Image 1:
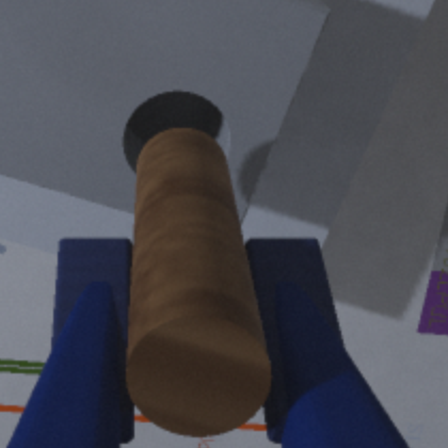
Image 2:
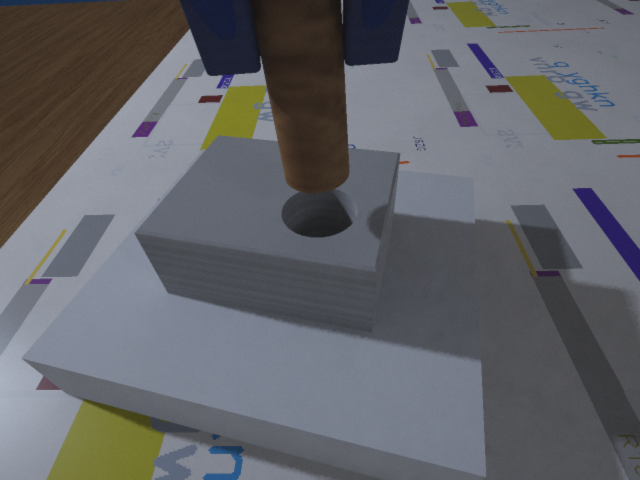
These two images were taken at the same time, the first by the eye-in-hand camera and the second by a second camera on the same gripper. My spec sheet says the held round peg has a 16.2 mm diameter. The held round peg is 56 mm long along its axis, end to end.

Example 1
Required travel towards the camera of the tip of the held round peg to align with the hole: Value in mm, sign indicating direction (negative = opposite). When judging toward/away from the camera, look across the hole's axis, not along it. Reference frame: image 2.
-0.2
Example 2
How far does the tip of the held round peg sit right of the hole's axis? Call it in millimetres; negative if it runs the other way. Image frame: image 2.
+0.1
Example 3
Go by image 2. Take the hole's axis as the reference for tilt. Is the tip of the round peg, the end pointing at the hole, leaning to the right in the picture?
Yes
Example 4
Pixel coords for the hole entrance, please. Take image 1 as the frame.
(176, 141)
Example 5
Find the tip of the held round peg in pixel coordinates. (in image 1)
(182, 170)
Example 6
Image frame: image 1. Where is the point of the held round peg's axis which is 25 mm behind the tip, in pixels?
(187, 240)
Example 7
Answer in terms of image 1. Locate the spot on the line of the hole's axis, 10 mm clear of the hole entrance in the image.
(180, 163)
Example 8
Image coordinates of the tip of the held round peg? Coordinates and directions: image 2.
(317, 172)
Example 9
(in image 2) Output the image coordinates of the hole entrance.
(319, 210)
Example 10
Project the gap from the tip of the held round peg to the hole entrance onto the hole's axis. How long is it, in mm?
12.6 mm
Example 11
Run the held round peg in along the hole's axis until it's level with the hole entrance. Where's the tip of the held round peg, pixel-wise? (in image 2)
(319, 211)
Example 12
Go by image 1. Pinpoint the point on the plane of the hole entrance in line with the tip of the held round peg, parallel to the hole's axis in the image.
(177, 142)
